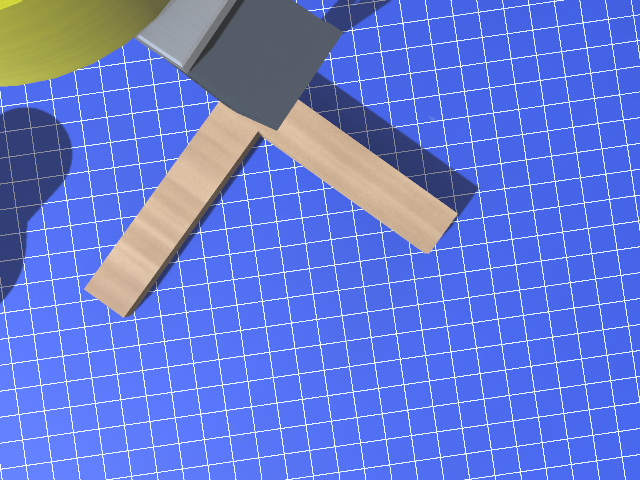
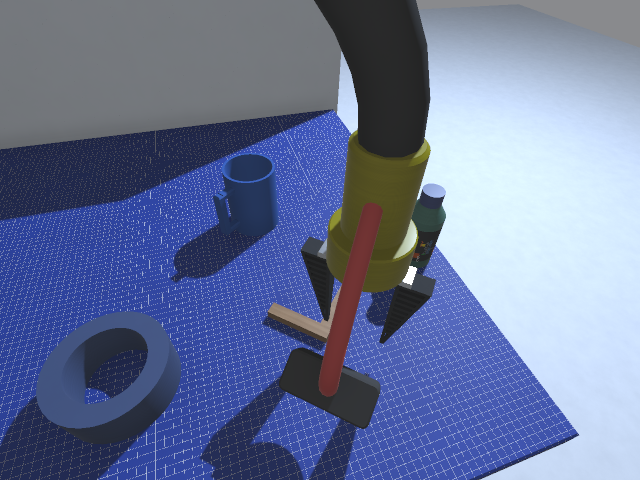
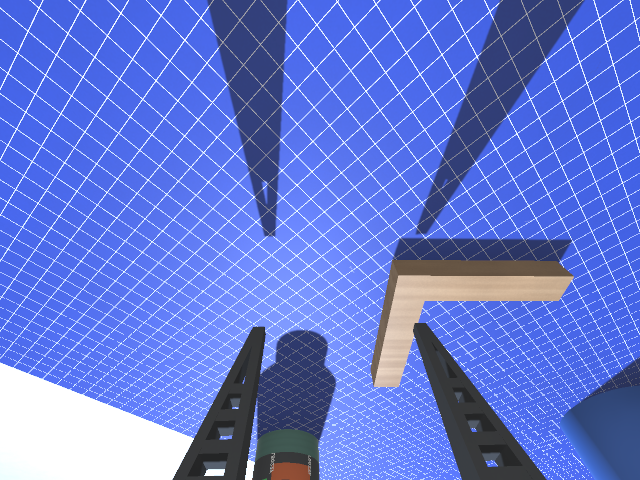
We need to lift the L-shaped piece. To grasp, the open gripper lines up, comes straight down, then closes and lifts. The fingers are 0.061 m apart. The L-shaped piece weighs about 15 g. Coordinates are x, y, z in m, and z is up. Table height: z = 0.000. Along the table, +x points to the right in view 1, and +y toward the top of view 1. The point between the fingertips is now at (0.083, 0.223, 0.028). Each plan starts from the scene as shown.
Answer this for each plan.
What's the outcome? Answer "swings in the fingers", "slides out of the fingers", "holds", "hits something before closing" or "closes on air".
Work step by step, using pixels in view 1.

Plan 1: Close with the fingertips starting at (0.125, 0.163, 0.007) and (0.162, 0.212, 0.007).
Open fingertips: (290, 248) and (407, 90)
Their height above the table: 0.007 m
Way in: clear.
The fingers overlap it by 0.005 m from their tips.
Width at the pads: 0.014 m
Once gripped, the pads press on it head-on.
Weight: about 15 g
Center of mass: (260, 183), 0.028 m horizontally from the middle of where it's gripped
The pads can hold that.
Answer: holds

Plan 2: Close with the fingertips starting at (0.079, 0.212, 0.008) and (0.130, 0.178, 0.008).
Open fingertips: (140, 87) and (303, 196)
Their height above the table: 0.008 m
Way in: clear.
The fingers overlap it by 0.004 m from their tips.
Width at the pads: 0.014 m
Once gripped, the pads press on it head-on.
Weight: about 15 g
Center of mass: (260, 183), 0.017 m horizontally from the middle of where it's gripped
The pads can hold that.
Answer: holds
